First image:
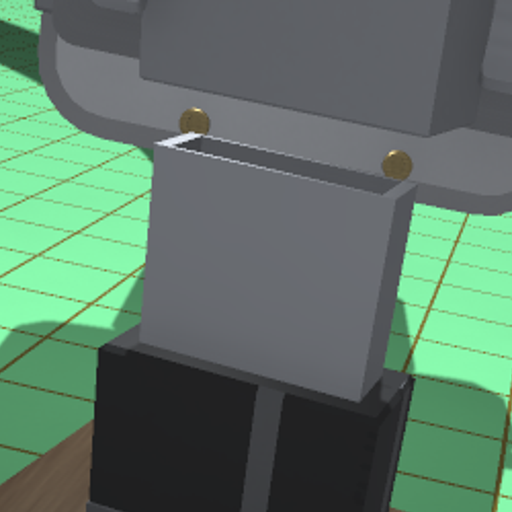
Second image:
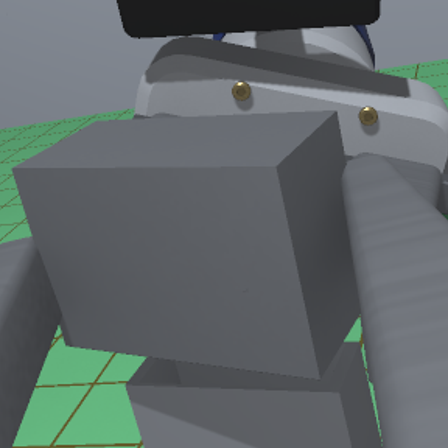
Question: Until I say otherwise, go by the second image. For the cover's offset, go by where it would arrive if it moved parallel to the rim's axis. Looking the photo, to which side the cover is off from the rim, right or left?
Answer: Left
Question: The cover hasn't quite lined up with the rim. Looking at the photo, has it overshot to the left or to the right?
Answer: It has overshot to the left.
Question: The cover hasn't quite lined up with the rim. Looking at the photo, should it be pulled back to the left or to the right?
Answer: It should be pulled back to the right.
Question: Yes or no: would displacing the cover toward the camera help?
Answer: No
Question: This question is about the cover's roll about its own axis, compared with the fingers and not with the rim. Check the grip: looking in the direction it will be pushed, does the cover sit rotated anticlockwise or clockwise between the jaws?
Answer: It sits rotated clockwise between the jaws.
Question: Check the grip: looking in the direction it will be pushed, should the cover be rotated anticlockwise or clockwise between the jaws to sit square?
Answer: It should be rotated anticlockwise between the jaws.
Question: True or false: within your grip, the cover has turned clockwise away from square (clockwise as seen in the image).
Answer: True
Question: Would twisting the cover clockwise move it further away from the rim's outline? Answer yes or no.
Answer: Yes
